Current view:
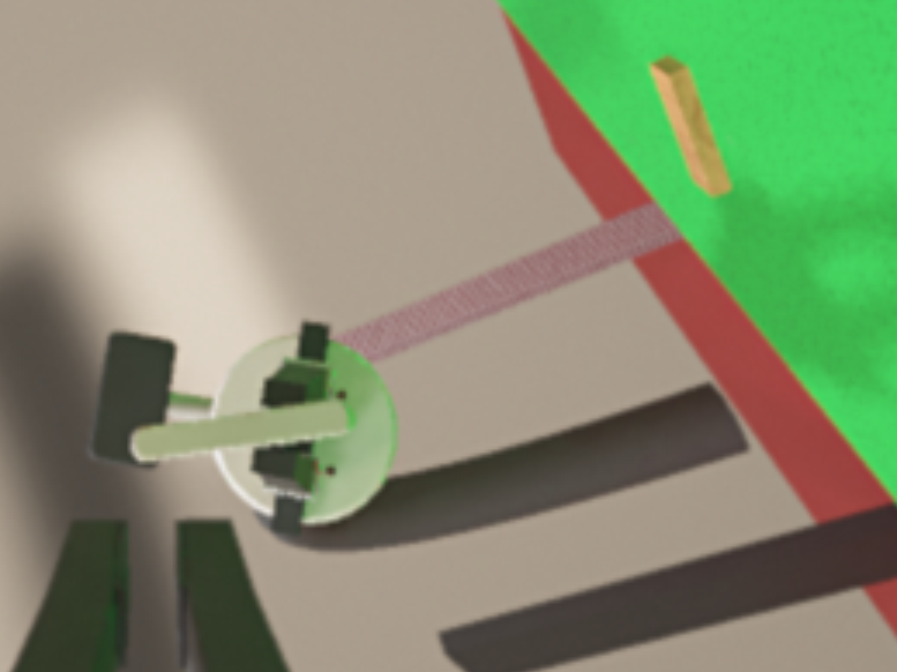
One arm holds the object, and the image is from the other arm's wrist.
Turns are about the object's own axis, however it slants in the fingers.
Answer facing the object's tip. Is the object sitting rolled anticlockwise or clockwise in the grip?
Anticlockwise
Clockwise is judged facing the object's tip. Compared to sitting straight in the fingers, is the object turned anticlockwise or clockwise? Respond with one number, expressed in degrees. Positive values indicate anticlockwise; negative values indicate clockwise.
18
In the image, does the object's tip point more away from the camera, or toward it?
Toward
